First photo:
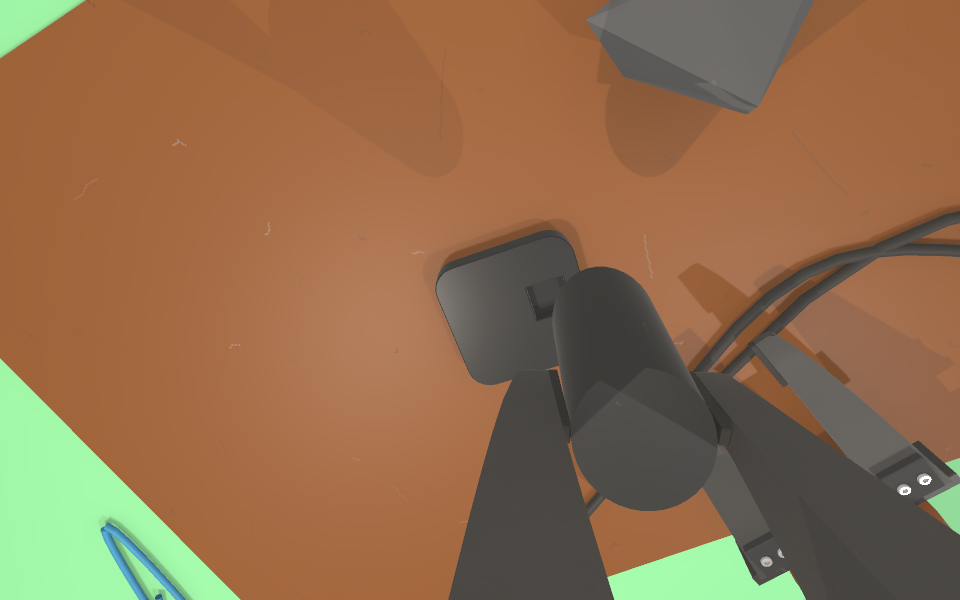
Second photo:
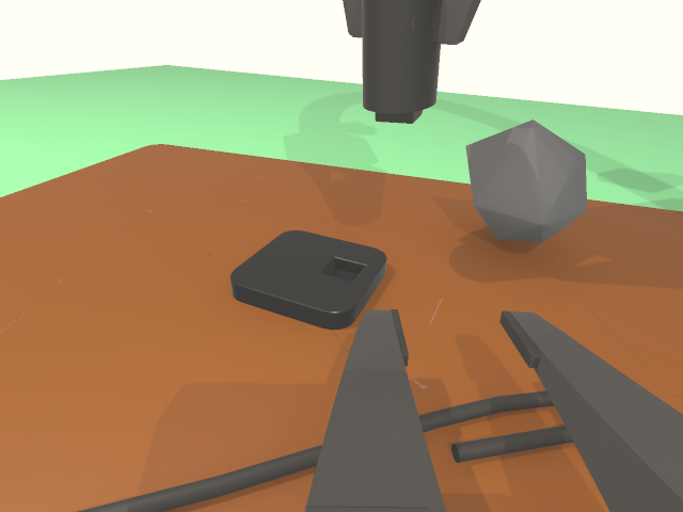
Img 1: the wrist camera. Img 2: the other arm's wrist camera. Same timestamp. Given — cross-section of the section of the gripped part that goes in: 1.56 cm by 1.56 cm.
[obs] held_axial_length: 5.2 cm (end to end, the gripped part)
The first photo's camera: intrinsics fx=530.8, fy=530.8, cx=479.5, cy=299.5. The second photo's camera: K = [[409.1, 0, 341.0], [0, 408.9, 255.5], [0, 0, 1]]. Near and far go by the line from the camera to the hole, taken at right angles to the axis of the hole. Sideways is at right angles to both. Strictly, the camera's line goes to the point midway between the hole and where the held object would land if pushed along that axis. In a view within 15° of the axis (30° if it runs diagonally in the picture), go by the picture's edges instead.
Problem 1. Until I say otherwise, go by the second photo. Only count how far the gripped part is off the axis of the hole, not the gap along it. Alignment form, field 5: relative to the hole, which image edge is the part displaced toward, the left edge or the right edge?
Right edge

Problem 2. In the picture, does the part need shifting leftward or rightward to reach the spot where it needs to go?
It needs shifting leftward.

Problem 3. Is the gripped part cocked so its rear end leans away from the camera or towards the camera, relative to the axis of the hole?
Towards

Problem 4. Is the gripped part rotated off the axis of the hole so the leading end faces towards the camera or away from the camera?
Away

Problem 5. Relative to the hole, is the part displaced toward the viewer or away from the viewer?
Away from the viewer

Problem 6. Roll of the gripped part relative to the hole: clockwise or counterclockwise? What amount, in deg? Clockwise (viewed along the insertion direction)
Counterclockwise, 1°

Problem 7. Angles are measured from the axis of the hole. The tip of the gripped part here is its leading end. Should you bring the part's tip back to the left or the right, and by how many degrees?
The left, 4°

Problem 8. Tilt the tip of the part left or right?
Left

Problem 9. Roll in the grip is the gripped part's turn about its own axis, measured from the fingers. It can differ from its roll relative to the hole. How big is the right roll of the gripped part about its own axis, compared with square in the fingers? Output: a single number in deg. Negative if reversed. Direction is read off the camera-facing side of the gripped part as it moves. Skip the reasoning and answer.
+22
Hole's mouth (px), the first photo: (549, 298)
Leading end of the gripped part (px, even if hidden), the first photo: (601, 317)
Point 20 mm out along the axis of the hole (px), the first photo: (555, 319)
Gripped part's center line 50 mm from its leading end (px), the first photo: (642, 438)
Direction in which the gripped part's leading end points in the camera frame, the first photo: [0.04, -0.47, 0.88]
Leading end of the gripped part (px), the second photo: (399, 118)
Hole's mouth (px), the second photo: (343, 268)
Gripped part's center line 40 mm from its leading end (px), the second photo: (403, 4)
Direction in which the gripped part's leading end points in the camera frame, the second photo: [0.03, 0.85, 0.52]
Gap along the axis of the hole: 65.9 mm
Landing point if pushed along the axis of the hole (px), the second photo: (384, 257)
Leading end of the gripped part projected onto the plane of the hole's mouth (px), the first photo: (567, 246)

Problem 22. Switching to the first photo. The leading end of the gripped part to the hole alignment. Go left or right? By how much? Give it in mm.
Left, 14.3 mm

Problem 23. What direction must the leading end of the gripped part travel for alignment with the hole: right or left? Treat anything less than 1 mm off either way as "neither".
Left

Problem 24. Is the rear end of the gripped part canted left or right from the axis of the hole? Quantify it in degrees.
Left, 3°
